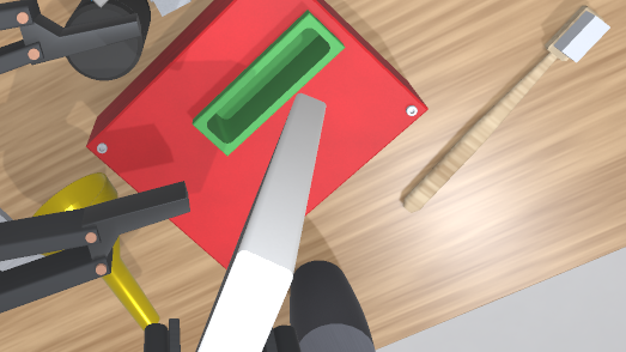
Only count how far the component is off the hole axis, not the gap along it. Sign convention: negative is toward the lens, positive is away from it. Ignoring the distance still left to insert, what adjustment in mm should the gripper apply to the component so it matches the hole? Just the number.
-10
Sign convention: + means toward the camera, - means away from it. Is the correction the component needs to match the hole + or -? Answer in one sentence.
The correction is +.
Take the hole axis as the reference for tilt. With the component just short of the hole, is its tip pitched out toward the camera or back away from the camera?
Back away from the camera
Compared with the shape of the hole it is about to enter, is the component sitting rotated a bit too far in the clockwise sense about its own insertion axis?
No
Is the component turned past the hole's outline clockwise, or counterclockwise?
counterclockwise
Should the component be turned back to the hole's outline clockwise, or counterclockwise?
clockwise
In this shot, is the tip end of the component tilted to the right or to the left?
It's tilted to the right.
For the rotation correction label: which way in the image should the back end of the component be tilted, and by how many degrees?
Right, 9°
